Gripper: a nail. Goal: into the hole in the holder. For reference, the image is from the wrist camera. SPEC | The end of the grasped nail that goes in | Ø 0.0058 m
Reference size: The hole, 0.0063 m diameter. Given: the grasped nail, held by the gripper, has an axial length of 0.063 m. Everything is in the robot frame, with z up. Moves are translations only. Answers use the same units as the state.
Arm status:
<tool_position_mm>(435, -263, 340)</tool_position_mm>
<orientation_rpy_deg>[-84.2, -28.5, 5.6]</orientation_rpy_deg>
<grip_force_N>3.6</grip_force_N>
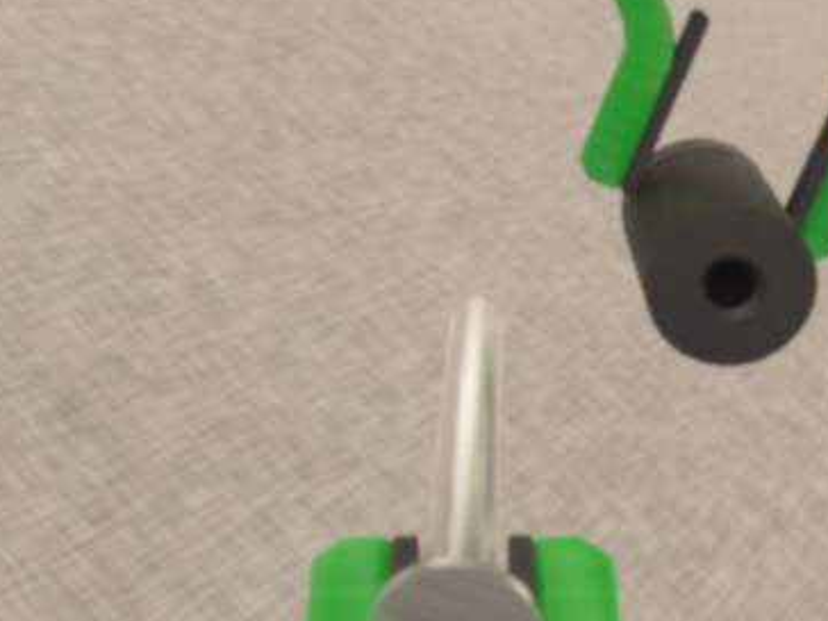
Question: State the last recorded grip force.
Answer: 3.6 N
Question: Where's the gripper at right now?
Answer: (435, -263, 340)
